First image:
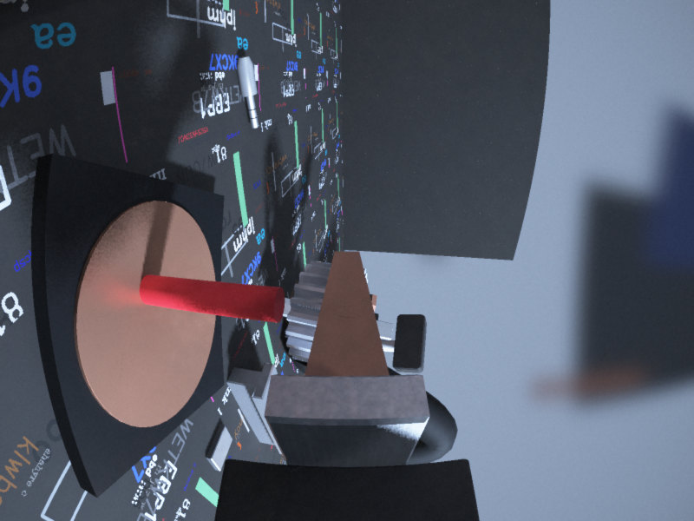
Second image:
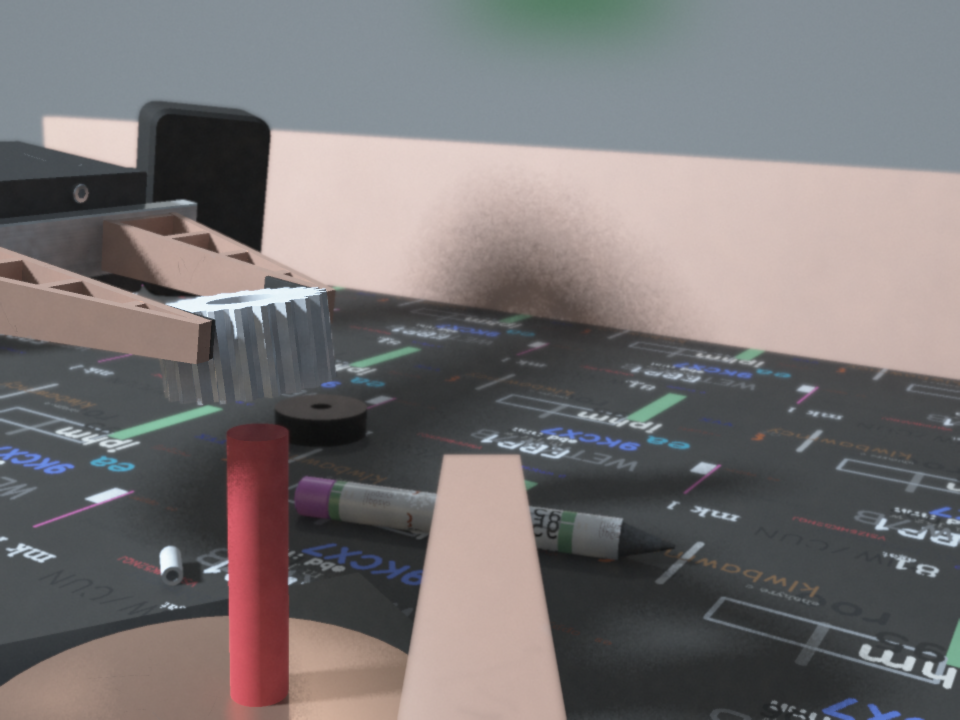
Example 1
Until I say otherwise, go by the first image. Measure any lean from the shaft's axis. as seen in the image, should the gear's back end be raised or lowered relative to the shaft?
it should be raised.
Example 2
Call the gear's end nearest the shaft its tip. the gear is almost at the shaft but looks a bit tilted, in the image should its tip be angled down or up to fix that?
its tip should be angled down.
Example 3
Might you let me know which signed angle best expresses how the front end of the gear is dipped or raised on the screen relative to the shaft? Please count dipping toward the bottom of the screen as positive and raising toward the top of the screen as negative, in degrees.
-6°
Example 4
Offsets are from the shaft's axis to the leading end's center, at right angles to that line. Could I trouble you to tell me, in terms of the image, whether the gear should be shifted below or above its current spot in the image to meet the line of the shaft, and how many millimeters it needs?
Above, 1.0 mm
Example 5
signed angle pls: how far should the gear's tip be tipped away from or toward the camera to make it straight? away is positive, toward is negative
-5°
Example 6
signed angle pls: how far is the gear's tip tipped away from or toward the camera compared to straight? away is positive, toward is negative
+5°
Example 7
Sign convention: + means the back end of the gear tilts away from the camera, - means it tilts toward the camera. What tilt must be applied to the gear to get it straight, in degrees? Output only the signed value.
+5
